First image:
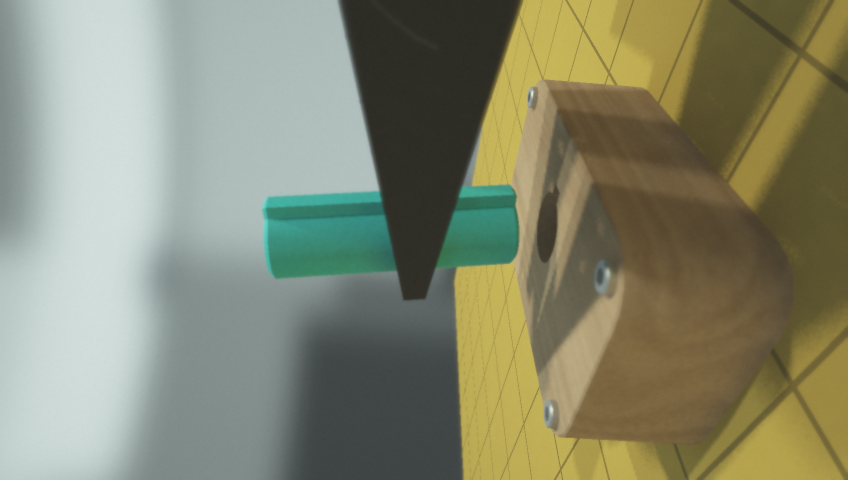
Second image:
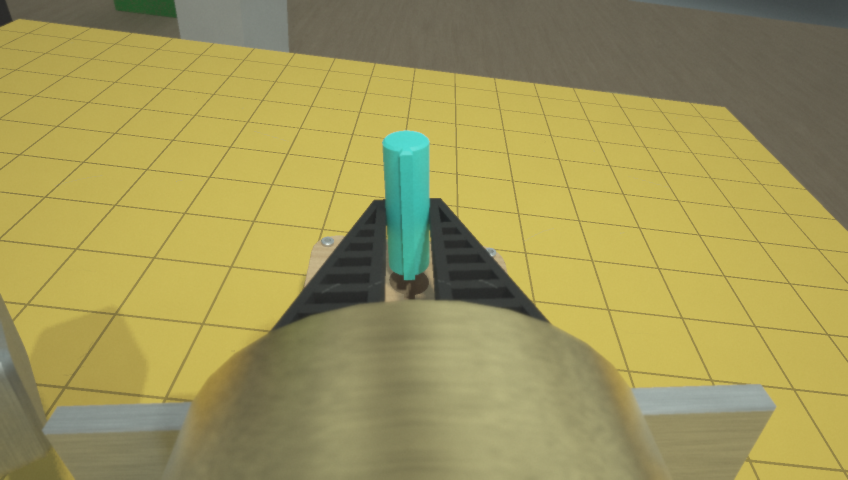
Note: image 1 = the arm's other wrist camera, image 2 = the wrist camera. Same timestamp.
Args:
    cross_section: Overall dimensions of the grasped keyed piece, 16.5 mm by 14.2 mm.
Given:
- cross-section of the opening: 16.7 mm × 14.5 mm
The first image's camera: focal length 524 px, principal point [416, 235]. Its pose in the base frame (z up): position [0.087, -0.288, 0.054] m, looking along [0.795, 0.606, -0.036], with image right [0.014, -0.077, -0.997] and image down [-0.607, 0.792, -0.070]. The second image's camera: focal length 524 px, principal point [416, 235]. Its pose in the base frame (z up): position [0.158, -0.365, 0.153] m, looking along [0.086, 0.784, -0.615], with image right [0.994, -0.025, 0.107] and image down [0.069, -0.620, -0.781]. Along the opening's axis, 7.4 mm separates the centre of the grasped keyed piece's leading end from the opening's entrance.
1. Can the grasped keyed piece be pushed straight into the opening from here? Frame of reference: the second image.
Not yet. Swing the grasped keyed piece's tail end 7 degrees right and 3 degrees towards the camera, pivoting on its tip. Move the grasped keyed piece 0.8 mm right. Then slide it straight in.
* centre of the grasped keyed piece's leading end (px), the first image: [510, 228]
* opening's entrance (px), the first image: [546, 227]
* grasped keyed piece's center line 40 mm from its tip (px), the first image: [310, 240]
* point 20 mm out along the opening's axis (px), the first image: [448, 220]
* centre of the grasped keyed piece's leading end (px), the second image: [409, 264]
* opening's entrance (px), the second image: [409, 280]
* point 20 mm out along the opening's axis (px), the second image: [415, 237]
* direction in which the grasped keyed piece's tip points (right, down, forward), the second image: [0.01, 0.83, 0.56]
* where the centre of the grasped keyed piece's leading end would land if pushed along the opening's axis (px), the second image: [407, 280]
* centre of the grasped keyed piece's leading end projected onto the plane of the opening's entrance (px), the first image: [546, 231]
